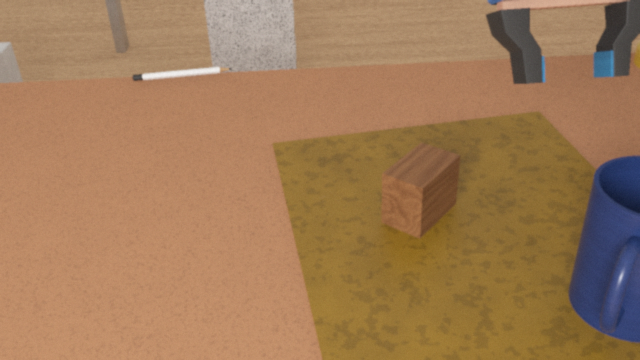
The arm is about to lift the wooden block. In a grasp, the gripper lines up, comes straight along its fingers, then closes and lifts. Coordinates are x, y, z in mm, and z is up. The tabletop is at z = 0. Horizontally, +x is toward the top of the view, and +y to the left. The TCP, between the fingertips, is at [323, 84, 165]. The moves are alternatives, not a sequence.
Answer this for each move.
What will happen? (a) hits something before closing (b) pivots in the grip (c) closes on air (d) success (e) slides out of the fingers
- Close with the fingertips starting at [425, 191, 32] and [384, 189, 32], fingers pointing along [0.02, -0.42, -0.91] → e
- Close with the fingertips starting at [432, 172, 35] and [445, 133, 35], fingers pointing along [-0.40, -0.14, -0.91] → a
